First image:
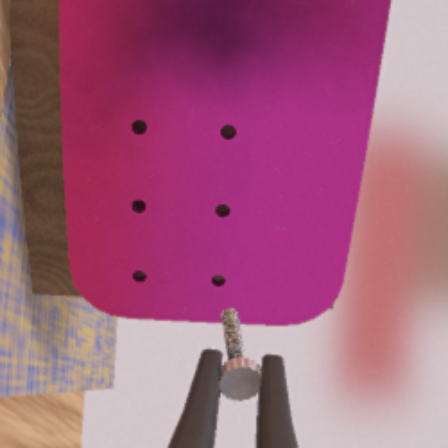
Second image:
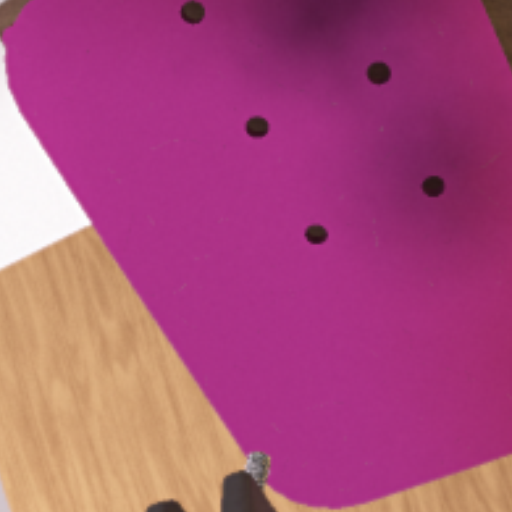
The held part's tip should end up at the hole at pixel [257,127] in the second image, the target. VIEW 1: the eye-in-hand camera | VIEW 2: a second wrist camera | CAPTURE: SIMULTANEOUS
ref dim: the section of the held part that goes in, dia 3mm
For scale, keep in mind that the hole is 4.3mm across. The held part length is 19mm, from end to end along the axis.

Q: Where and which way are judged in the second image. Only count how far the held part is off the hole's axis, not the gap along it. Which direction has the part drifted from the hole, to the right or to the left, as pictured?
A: It has drifted to the right.

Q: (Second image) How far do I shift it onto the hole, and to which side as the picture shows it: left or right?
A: 10 mm to the left

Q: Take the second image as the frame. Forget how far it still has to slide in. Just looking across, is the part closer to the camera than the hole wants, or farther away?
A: farther away

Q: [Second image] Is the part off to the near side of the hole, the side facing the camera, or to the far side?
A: far
